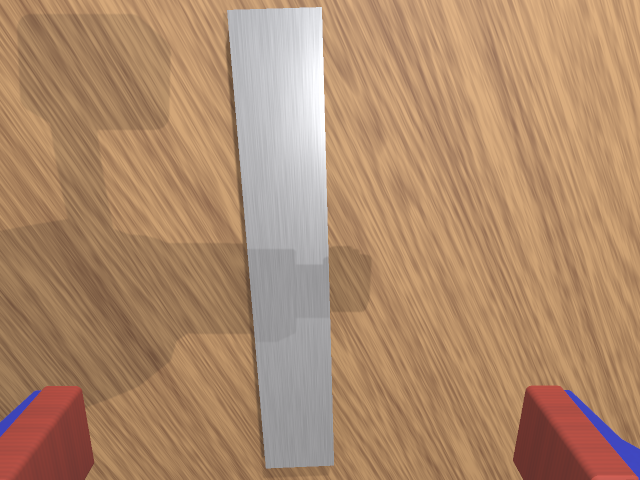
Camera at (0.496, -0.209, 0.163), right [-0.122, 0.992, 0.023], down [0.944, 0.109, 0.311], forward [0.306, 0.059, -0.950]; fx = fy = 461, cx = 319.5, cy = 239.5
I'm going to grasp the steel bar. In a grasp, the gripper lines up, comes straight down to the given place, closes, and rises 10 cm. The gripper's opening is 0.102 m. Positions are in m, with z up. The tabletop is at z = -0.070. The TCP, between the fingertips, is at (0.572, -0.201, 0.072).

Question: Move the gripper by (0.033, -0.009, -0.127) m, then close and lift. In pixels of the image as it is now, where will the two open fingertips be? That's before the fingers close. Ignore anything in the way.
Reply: (185, 306) and (381, 307)

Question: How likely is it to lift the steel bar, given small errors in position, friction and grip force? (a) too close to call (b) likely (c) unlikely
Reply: c

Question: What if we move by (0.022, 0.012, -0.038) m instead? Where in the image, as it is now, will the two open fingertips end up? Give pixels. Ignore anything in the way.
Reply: (180, 403) and (486, 403)

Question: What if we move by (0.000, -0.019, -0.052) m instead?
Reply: (101, 314) and (399, 315)
